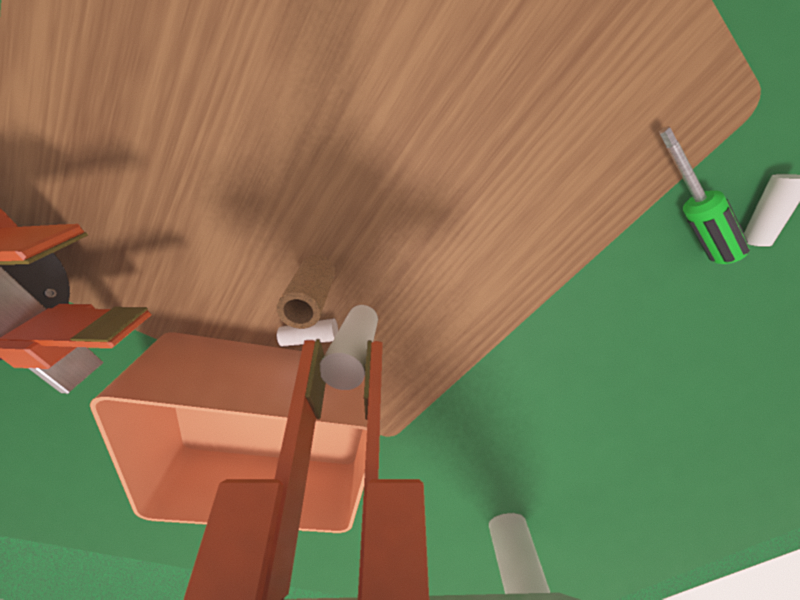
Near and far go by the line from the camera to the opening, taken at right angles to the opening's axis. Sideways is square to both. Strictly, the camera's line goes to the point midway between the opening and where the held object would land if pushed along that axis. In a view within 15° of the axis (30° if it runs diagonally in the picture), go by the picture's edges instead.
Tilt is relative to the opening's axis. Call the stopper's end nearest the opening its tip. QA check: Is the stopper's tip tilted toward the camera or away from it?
The tip is tilted 3° away from the camera.

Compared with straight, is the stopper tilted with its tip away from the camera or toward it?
It's tilted with its tip away from the camera.

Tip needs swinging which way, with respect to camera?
Toward the camera.

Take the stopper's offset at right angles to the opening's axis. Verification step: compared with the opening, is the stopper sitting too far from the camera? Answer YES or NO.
NO

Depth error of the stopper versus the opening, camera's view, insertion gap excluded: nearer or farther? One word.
nearer

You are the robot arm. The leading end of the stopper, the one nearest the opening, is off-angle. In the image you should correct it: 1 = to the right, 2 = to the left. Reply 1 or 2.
2

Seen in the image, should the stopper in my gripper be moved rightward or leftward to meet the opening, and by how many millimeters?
Leftward, 30.6 mm
